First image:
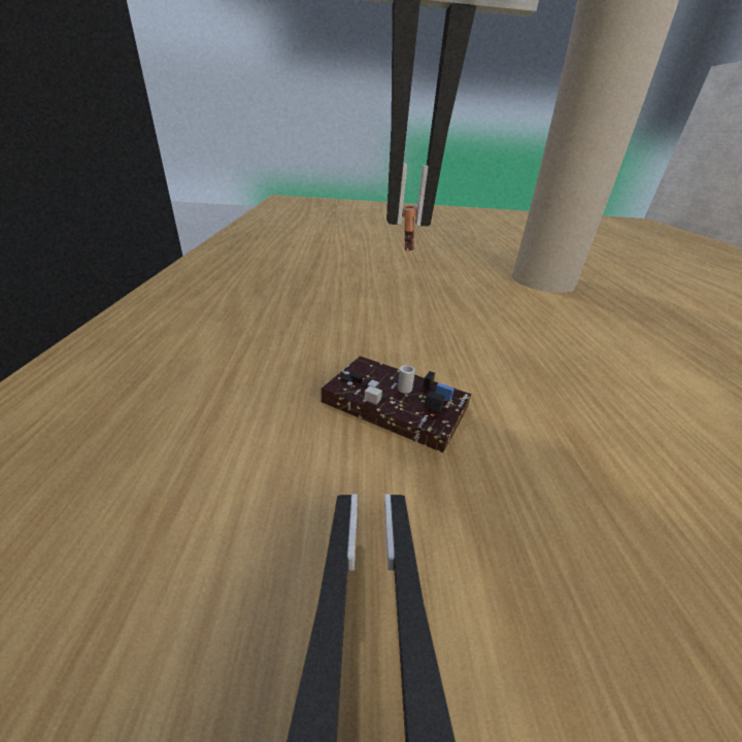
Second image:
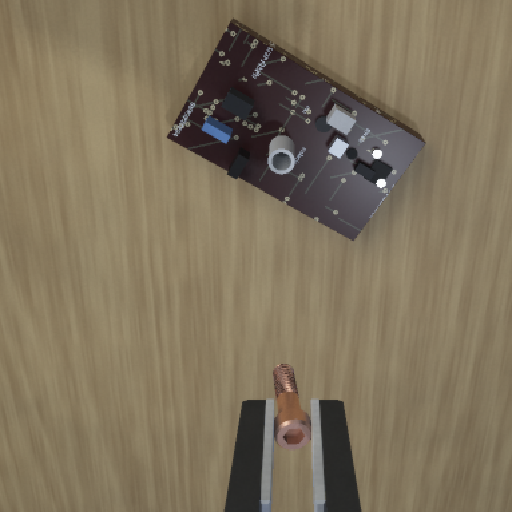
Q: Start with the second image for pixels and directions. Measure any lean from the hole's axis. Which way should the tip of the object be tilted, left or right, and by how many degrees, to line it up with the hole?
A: Right, 7 degrees
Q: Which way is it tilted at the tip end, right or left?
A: left
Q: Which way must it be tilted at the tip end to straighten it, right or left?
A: right
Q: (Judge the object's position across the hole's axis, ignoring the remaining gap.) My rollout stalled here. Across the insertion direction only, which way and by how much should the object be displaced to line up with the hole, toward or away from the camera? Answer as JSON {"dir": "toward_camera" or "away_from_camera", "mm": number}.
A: {"dir": "toward_camera", "mm": 39}
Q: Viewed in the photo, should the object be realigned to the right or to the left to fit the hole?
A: Left
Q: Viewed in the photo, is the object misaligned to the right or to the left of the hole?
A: Right
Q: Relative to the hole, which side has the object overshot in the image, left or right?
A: Right
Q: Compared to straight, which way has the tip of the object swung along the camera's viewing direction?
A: Away from the camera
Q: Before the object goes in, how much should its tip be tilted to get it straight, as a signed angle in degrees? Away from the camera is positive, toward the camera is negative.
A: -2°
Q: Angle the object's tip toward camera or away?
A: toward
